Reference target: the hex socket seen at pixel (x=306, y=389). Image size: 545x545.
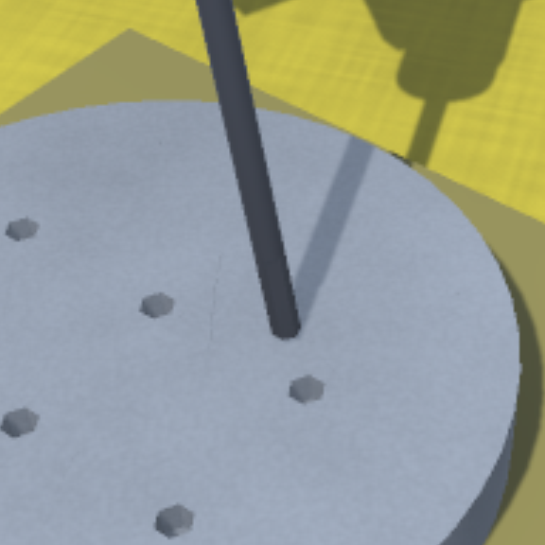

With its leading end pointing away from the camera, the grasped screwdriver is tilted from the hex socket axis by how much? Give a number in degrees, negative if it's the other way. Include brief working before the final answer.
If it were straight, the grasped screwdriver would be seen about 43° from end-on
It's seen about 56° from end-on
Its rear end leans 56 - 43 = 13° away from the camera, so its leading end points toward the camera
Final answer: -13

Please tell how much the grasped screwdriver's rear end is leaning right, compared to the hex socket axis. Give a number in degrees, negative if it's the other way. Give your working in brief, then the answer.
Leading end at (286, 332)
30 mm back along its center line: (228, 68)
If it were straight, that would be at (262, 102)
The difference has a component of 30.7 px left
At about 11.12 px/mm, that's 30.7 / 11.12 = 2.8 mm
Its rear end leans asin(2.8 / 30) = 5° that way, so its leading end points right
Final answer: -5

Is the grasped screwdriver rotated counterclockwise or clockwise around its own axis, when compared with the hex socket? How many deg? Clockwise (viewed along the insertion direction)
Unclear from this view: probably between 28 degrees clockwise and 1 degree counterclockwise. A closer look or another angle would help.

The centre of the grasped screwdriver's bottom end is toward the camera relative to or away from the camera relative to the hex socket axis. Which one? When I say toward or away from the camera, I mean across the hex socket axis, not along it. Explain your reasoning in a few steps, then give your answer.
Leading end at (286, 332), hex socket at (306, 389)
Gap along the axis ≈ 0.5 mm
Pushed straight in, it lands at (287, 335)
Its miss has a component of 55.8 px away from the camera
Scale that way ≈ 7.03 px/mm
Offset = 55.8 / 7.03 = 7.9 mm
Final answer: away
